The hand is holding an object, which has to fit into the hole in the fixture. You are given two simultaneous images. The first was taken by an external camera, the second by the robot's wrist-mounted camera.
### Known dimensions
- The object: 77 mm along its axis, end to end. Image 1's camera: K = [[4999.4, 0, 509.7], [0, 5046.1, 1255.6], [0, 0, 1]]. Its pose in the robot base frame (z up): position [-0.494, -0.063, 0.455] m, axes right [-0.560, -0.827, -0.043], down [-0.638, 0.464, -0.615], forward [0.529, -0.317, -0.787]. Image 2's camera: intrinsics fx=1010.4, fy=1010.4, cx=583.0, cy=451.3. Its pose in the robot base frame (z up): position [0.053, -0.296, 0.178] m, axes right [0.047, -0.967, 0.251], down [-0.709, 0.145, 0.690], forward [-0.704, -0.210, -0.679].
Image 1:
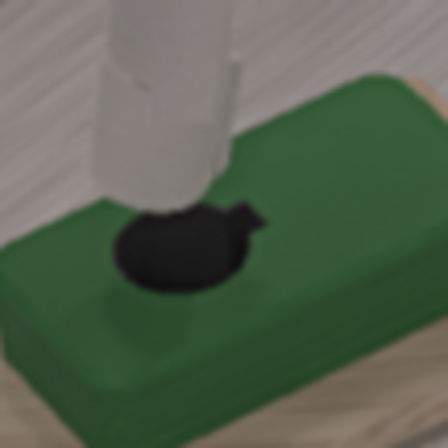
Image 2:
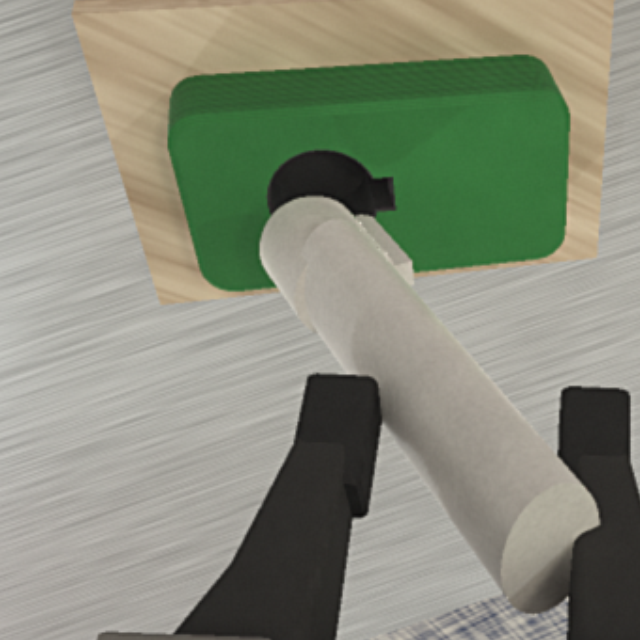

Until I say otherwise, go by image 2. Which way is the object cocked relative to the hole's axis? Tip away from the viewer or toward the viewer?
away
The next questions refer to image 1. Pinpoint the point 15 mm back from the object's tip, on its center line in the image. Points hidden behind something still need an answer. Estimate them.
(162, 76)
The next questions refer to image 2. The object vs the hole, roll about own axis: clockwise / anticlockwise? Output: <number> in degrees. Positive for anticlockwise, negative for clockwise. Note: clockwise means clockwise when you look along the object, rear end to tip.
-1
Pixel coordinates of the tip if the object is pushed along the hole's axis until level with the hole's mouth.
(301, 198)
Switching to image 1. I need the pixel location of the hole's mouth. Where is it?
(181, 247)
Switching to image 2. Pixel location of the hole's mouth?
(324, 200)
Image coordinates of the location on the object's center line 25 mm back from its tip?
(368, 318)
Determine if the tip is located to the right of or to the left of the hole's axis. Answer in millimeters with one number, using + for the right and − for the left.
-4
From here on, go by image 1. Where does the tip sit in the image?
(146, 181)
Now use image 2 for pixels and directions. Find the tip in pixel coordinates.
(306, 239)
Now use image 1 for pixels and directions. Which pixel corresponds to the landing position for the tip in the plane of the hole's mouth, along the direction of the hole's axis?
(155, 256)
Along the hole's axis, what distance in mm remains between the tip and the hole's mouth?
12 mm
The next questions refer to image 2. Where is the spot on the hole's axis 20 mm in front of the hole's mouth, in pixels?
(333, 266)
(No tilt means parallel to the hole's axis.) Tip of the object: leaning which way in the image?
Left
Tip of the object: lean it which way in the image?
Right
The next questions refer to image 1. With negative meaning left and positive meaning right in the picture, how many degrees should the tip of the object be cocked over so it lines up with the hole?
14°
